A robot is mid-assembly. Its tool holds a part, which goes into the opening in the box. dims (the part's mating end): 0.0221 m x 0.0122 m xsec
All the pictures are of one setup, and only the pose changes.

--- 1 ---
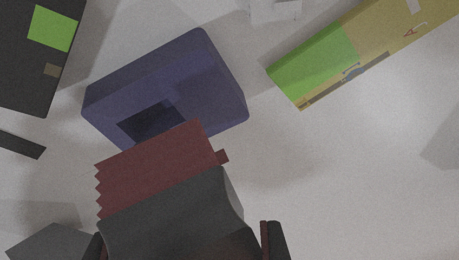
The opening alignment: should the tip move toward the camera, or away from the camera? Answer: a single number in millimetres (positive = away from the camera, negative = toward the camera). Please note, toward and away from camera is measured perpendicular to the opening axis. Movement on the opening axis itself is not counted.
-1.1
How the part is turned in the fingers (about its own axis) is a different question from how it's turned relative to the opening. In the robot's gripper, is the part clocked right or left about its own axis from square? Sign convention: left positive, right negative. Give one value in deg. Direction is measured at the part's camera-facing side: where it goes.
10
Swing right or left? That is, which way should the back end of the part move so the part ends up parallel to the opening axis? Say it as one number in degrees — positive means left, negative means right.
9

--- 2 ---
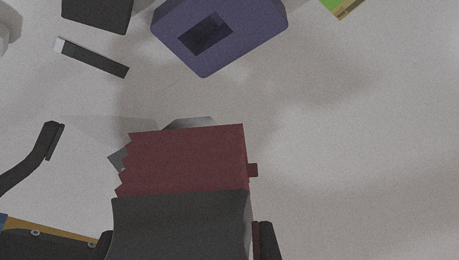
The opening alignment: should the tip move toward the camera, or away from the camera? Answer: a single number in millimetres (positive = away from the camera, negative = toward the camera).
1.6
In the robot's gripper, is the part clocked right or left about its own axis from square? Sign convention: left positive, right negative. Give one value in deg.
0
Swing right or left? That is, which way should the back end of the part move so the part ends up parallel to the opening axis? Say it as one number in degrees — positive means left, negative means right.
0
